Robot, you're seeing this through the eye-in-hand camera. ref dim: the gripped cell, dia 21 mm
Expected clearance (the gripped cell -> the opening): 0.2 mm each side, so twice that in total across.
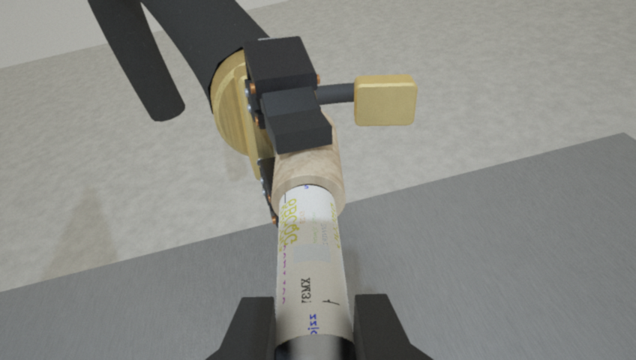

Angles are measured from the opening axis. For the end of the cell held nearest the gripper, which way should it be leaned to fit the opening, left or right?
left

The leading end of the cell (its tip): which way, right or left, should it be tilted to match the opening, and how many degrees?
Right, 2°

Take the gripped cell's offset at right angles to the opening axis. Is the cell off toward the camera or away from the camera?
toward the camera

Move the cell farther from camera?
Yes

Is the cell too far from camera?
No
